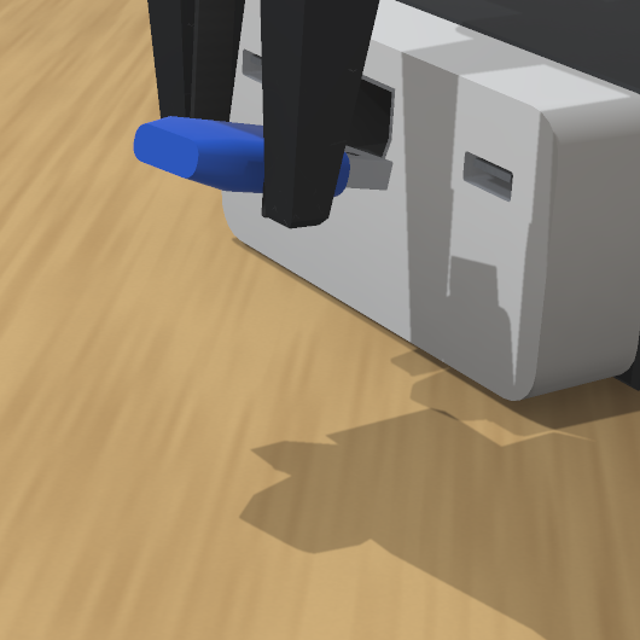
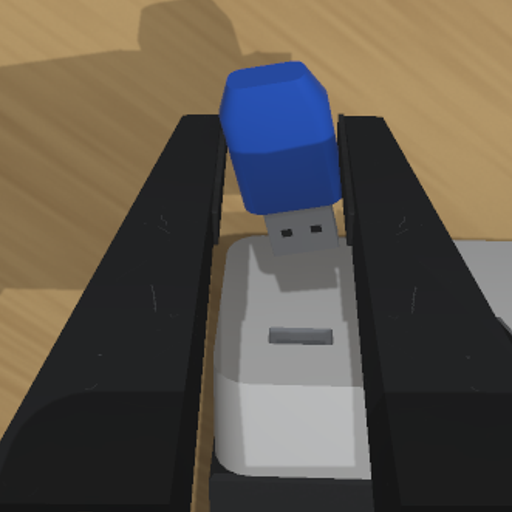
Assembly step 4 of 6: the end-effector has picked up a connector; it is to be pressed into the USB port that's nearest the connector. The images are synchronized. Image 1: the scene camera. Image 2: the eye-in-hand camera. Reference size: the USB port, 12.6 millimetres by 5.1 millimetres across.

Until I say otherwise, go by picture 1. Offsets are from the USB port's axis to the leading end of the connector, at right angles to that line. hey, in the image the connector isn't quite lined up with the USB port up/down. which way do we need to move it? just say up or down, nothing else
down

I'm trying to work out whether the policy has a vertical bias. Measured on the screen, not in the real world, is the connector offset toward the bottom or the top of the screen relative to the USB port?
Top

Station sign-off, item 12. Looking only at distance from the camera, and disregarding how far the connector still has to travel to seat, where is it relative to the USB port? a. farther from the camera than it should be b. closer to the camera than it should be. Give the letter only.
b

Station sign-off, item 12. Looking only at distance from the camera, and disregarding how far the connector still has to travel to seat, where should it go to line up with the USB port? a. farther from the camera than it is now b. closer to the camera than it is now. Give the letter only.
a

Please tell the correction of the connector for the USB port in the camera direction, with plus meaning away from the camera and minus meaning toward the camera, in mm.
+1 mm

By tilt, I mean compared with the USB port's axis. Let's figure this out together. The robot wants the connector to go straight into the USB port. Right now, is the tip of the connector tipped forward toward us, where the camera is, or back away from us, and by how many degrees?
Back away from us, 15 degrees.

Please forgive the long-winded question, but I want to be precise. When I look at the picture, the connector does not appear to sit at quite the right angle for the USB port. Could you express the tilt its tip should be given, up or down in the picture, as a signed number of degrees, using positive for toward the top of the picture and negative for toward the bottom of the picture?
+8°

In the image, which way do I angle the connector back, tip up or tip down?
Tip up
